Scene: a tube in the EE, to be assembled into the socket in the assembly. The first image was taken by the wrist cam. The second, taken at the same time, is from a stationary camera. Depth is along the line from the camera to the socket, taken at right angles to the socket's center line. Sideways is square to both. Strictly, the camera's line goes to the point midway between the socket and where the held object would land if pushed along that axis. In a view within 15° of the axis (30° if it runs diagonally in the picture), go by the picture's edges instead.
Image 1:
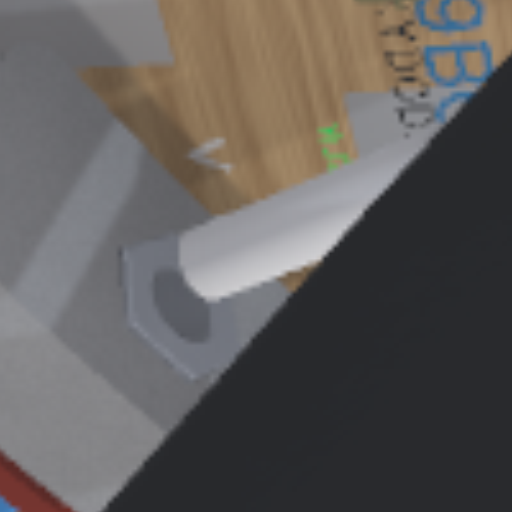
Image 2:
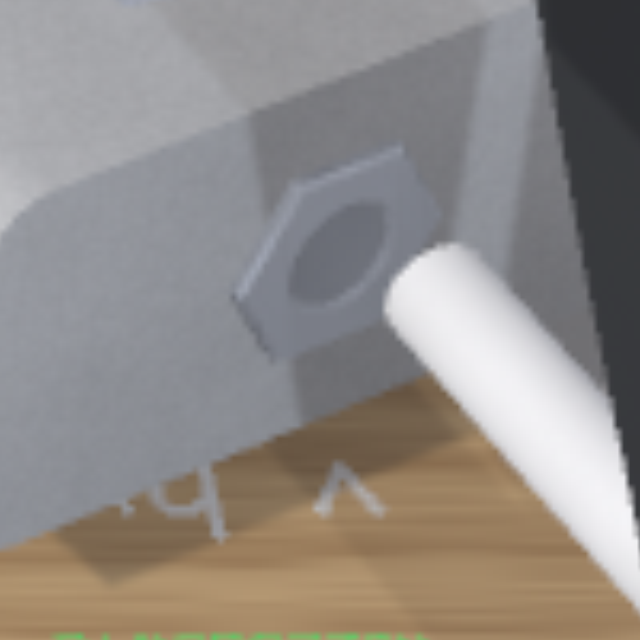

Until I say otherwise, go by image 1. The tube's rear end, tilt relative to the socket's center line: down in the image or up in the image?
Down
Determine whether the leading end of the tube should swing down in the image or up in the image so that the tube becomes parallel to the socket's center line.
Down
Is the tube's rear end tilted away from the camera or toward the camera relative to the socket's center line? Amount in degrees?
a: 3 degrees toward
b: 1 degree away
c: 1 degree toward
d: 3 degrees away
d
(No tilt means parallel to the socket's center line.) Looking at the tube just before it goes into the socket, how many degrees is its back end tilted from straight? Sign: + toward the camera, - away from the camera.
-3°
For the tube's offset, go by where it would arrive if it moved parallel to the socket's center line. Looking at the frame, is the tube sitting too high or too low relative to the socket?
Too high
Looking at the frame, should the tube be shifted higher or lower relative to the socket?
Lower
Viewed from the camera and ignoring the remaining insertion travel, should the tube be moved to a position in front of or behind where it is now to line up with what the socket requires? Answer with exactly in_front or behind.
behind
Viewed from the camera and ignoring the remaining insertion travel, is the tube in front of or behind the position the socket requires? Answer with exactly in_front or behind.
in_front
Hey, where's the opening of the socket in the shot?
[185, 302]
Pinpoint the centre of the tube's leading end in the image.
[202, 265]
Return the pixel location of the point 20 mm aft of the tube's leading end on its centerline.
[361, 200]
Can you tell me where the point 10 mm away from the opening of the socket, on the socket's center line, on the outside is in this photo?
[248, 265]
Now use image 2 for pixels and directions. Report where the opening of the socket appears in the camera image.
[342, 257]
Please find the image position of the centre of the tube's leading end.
[434, 289]
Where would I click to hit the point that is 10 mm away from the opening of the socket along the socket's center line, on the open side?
[438, 341]
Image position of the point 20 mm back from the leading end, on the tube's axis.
[596, 473]
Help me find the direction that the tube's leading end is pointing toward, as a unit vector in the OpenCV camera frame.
[-0.39, -0.53, 0.75]
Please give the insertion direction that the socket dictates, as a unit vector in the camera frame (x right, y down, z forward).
[-0.52, -0.50, 0.69]
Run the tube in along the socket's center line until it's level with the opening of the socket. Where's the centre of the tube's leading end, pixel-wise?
[376, 239]
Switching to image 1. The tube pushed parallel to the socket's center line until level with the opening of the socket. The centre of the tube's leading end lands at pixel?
[165, 287]
